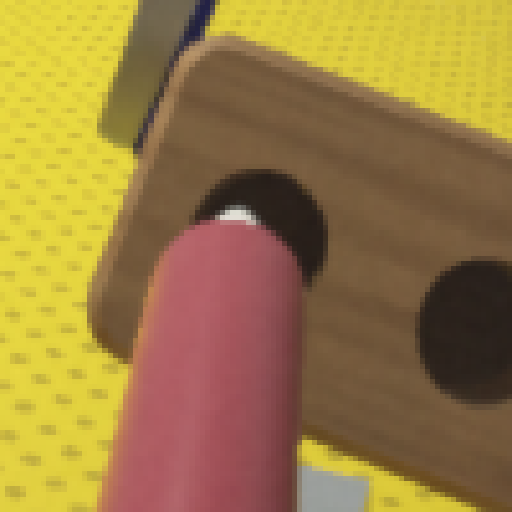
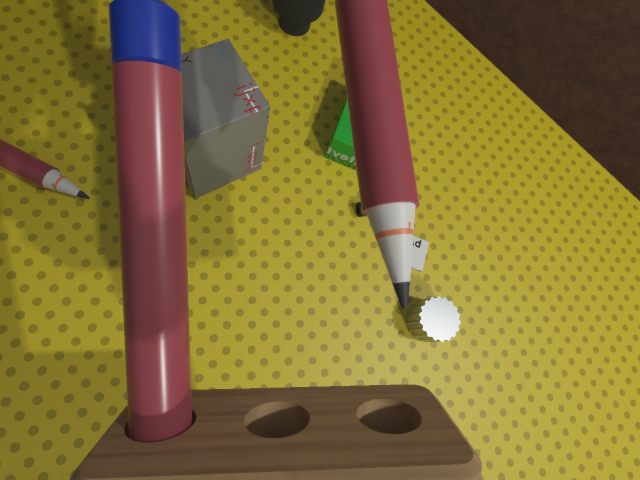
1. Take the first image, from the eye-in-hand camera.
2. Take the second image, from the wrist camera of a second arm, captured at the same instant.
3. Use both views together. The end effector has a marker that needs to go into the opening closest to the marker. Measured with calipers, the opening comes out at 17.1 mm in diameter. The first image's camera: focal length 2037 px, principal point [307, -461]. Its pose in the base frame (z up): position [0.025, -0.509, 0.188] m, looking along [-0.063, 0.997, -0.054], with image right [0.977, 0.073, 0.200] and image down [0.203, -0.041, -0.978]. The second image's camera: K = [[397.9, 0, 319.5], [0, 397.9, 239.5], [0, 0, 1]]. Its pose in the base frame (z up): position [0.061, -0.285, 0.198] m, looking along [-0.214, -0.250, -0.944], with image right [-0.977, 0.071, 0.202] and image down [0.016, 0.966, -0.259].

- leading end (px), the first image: [239, 211]
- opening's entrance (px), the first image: [258, 241]
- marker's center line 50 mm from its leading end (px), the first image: [212, 402]
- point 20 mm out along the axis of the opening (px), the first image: [255, 243]
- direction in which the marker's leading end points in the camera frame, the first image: [0.01, 0.01, 1.00]
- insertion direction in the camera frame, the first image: [0.00, 0.32, 0.95]
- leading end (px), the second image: [404, 308]
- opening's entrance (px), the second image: [388, 415]
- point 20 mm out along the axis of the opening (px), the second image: [390, 342]
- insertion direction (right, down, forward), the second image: [-0.01, 0.99, 0.11]
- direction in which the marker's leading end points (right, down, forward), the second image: [0.11, 0.98, -0.18]
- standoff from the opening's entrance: 29.8 mm
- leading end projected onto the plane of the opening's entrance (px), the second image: [401, 420]
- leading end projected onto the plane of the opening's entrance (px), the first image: [246, 212]

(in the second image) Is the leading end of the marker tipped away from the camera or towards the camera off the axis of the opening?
towards

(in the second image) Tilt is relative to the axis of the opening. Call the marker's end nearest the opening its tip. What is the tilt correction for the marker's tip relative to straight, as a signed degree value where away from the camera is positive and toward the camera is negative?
+15.1°

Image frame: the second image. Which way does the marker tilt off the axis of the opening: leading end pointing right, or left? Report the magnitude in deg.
right, 9.7°

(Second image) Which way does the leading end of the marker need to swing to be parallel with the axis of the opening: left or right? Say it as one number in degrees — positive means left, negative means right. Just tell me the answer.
9.7

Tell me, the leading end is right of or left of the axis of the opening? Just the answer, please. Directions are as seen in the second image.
right

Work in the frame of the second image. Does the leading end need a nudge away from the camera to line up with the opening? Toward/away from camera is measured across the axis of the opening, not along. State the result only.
yes

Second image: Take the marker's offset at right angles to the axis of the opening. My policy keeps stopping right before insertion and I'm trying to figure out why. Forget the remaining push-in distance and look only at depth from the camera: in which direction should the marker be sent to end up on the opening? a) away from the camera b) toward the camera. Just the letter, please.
a

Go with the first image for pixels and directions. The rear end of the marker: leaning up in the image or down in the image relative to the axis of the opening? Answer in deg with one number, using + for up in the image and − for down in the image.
-17.9

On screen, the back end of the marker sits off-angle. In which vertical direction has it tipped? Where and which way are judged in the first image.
Down
